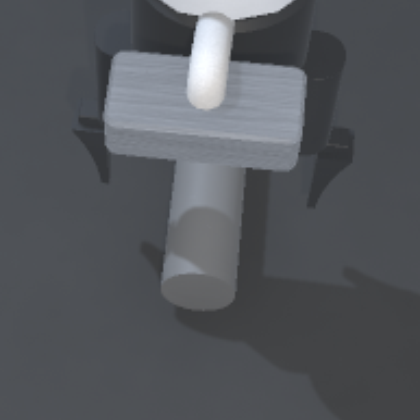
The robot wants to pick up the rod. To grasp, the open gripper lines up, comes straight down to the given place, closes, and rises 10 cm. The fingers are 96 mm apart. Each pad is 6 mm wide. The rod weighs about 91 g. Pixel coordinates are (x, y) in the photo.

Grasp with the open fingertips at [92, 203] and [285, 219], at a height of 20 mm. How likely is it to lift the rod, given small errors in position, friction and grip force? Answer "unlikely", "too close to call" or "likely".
likely
